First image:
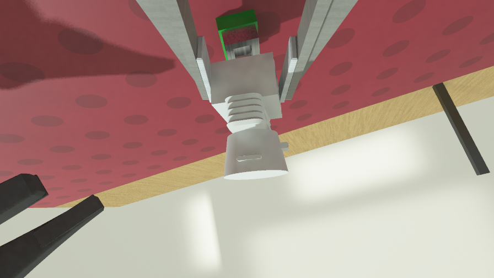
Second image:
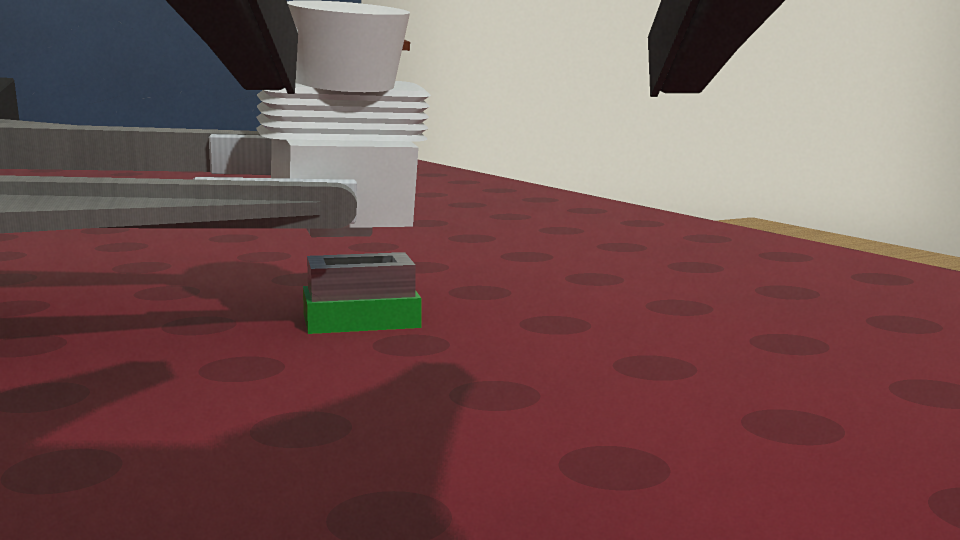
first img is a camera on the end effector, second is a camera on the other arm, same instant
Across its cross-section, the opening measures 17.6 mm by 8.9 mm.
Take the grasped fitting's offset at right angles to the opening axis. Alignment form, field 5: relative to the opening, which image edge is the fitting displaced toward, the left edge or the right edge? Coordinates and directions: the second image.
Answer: Left edge
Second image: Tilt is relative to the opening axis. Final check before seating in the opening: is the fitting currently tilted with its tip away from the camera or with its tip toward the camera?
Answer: It is tilted with its tip 8° away from the camera.
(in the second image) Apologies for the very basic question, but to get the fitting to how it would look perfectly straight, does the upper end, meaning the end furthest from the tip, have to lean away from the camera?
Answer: Yes
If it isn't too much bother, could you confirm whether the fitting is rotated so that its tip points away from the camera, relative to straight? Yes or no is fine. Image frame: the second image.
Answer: Yes
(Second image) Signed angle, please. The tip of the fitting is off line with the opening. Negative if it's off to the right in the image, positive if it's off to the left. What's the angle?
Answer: 4°
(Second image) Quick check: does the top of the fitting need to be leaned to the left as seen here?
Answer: Yes.
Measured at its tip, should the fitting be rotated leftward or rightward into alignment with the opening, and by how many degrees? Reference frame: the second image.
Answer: Rightward, 4°
